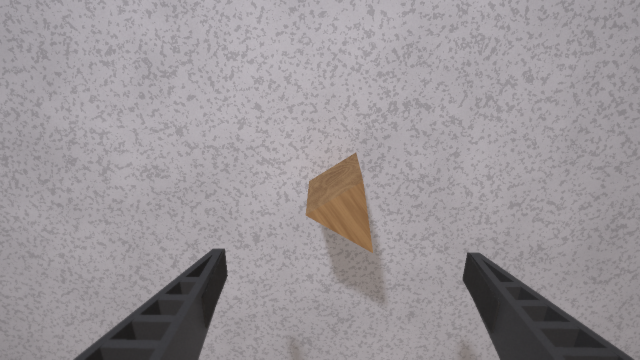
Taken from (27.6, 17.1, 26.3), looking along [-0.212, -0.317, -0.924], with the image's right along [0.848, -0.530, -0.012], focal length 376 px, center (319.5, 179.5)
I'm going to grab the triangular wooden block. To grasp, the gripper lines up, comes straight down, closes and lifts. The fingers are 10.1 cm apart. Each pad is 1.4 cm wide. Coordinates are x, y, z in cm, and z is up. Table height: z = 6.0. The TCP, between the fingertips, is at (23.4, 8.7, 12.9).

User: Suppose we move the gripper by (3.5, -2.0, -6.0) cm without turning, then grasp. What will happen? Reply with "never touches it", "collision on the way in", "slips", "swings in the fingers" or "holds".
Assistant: collision on the way in

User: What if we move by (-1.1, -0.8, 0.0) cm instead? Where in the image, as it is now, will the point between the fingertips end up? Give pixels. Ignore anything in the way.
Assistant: (331, 288)
